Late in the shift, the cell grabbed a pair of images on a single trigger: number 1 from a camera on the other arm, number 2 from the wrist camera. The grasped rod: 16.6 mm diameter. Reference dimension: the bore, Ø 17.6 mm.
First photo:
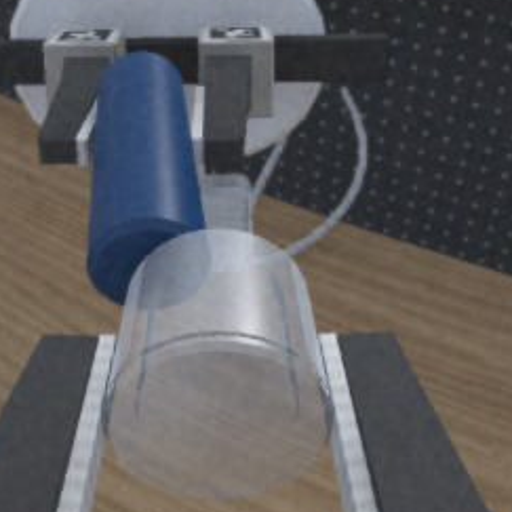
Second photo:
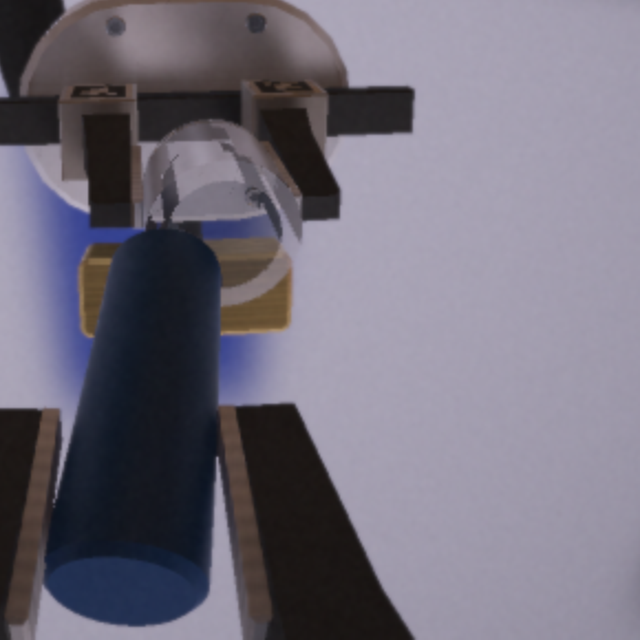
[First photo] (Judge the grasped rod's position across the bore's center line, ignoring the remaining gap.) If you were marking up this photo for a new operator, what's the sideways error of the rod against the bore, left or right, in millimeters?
Left, 9 mm
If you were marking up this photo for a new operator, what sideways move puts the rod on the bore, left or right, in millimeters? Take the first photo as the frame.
Right, 9 mm
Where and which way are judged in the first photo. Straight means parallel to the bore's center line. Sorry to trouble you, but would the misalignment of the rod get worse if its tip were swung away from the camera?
Yes
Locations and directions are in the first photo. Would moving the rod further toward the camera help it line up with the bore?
No
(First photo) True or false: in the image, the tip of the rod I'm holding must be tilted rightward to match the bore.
False
